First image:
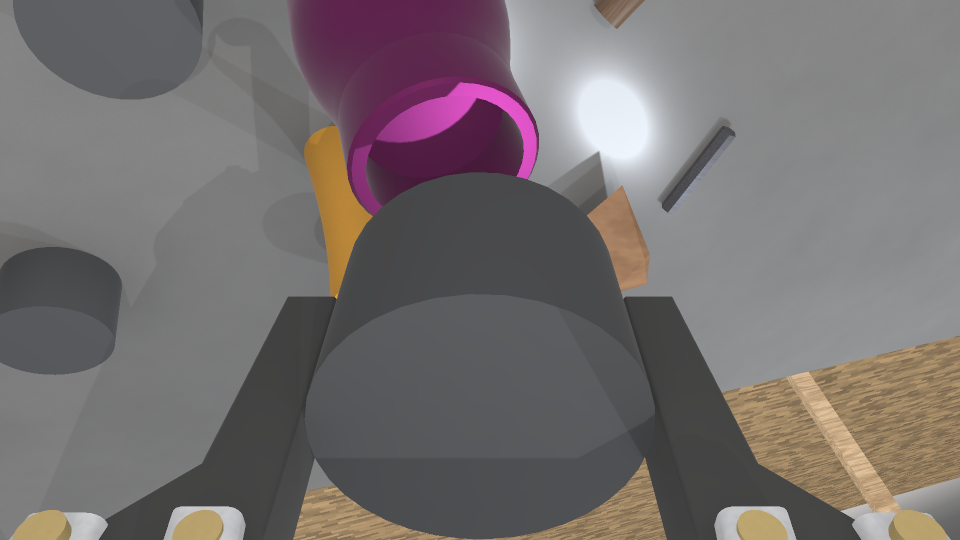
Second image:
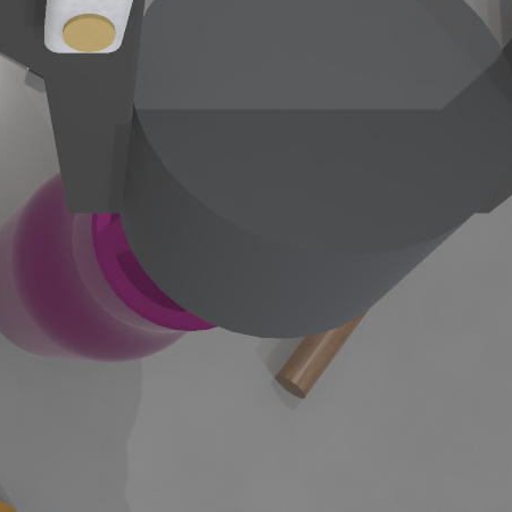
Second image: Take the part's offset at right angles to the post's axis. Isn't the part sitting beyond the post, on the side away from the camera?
No
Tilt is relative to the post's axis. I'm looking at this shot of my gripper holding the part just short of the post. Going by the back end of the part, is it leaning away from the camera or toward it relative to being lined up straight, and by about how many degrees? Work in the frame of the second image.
Toward the camera, 8°
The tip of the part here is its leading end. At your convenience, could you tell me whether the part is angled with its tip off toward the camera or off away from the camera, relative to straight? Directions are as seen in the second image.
Away
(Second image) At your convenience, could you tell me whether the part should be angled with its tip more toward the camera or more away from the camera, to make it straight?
Toward
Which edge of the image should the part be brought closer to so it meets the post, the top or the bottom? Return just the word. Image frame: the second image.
bottom
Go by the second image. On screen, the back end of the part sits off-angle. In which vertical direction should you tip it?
Down
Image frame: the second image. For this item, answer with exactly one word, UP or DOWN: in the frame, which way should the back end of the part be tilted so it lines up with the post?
DOWN
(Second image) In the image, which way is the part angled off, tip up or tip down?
Tip down
